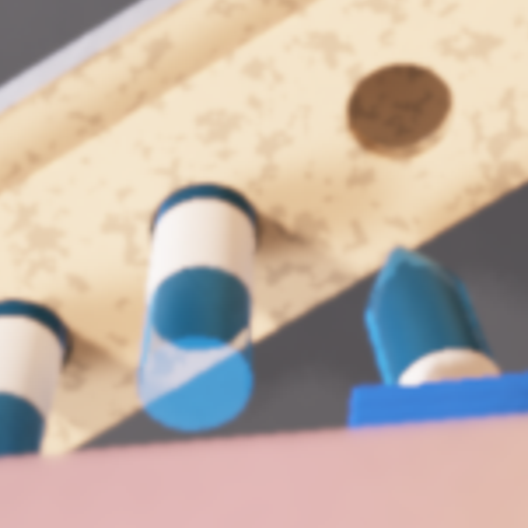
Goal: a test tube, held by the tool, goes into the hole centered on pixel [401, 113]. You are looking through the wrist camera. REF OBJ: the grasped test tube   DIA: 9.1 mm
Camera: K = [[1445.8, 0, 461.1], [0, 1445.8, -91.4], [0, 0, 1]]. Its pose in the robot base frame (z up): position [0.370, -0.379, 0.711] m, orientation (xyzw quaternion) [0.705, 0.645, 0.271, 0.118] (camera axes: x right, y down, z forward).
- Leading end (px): x=399, y=255
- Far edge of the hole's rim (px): x=408, y=160
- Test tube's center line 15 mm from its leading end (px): x=434, y=357
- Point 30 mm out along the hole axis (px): x=435, y=309
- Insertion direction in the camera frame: [-0.12, -0.36, 0.93]
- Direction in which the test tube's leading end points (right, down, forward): [-0.24, -0.36, 0.90]
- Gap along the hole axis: 4.0 mm
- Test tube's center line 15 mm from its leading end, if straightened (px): x=413, y=357
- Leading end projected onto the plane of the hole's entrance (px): x=395, y=231
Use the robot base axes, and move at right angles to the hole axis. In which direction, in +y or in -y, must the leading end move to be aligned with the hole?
+y
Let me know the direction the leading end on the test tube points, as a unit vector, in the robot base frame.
[0.17, -0.02, -0.99]
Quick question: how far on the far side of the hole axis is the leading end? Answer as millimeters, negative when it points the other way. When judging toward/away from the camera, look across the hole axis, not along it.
+12.8
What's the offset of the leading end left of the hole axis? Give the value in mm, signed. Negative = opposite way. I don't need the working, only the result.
+2.3
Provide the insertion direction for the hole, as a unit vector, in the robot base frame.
[0.19, 0.10, -0.98]
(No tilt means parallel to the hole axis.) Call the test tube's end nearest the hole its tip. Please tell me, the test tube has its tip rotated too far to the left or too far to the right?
Too far to the left.
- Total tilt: 7 degrees
